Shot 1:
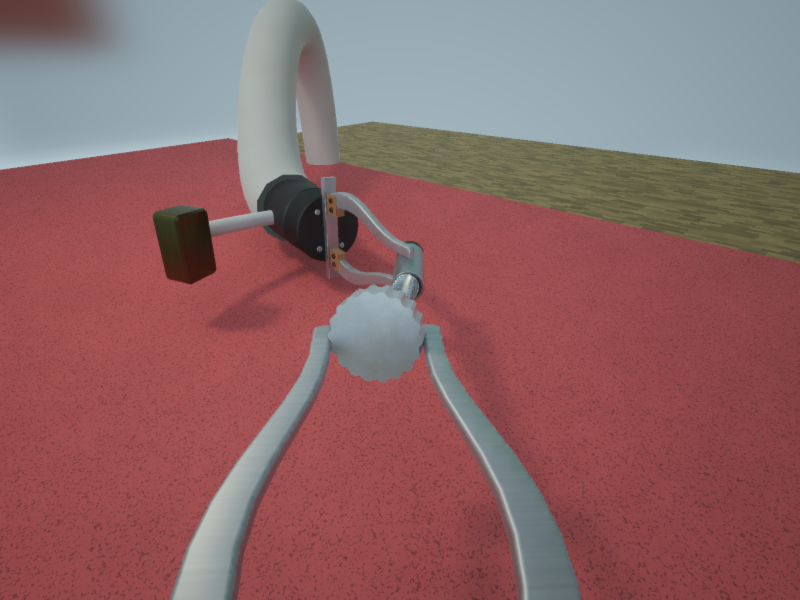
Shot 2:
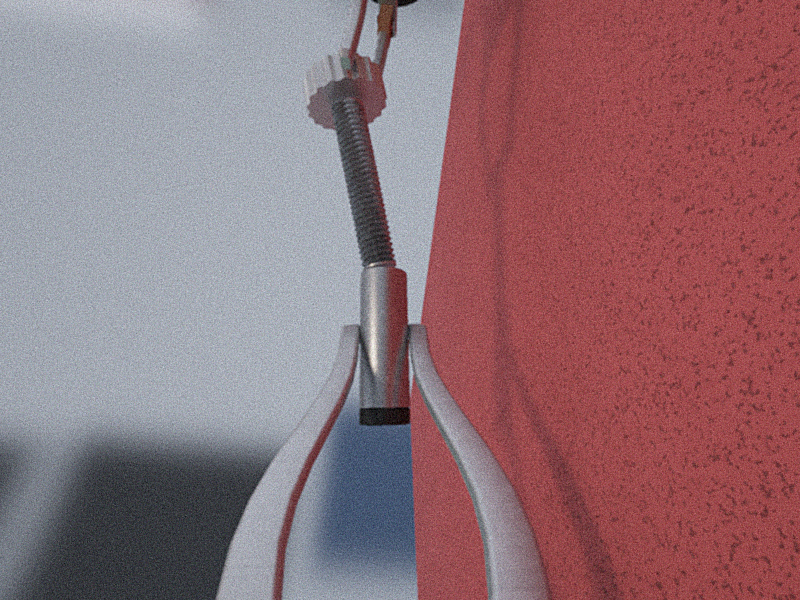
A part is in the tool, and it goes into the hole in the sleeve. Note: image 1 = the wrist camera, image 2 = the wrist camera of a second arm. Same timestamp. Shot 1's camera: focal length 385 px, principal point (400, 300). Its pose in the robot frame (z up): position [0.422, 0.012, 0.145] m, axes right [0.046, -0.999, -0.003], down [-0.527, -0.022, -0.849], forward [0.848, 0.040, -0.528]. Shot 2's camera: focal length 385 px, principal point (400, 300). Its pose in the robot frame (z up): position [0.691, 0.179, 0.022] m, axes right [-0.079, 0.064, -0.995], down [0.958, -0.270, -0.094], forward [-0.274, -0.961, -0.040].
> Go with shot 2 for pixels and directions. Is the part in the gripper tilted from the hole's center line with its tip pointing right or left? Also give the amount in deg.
Right, 11°

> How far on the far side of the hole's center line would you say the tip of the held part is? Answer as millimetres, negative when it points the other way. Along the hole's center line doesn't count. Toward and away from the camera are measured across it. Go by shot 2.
-0.8

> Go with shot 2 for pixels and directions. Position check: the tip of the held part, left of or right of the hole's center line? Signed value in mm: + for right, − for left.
-1.6

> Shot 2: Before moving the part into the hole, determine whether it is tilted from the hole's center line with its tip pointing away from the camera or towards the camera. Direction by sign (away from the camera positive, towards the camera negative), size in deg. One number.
7

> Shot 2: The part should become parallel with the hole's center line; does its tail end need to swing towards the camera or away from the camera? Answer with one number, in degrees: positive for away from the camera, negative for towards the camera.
7
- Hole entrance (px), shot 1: (408, 287)
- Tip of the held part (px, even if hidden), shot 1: (406, 286)
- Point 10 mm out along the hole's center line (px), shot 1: (407, 293)
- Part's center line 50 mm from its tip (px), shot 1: (392, 308)
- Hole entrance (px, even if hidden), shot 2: (383, 274)
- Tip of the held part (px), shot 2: (380, 268)
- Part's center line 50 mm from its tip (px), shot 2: (359, 165)
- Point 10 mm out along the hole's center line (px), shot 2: (383, 253)
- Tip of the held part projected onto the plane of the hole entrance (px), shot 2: (380, 273)
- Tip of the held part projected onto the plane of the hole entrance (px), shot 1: (406, 284)
